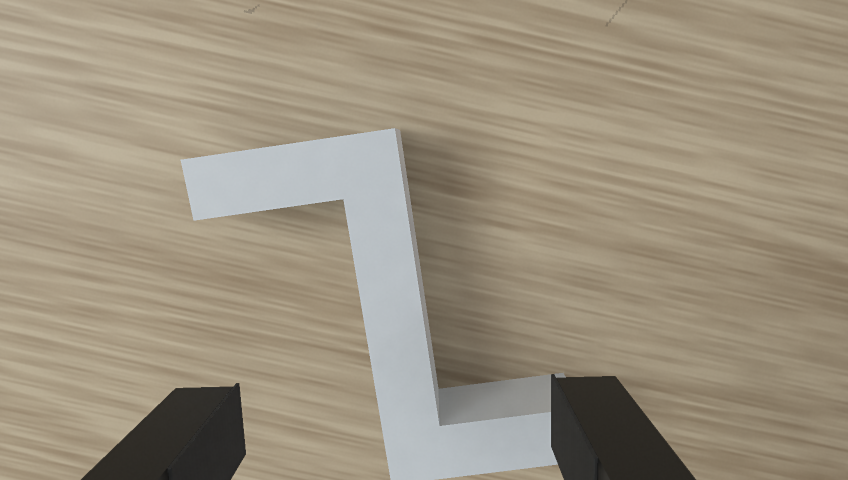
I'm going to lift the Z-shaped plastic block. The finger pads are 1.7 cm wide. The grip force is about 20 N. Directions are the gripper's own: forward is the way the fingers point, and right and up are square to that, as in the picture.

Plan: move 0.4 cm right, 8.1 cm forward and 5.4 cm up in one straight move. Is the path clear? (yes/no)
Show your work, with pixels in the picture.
Path of the gripper's tip: (396, 414) to (415, 159)
Height above the table: 8.9 cm to 0.8 cm
After 7.2 cm, a finger hits the Z-shaped plastic block at (300, 184).
Answer: no
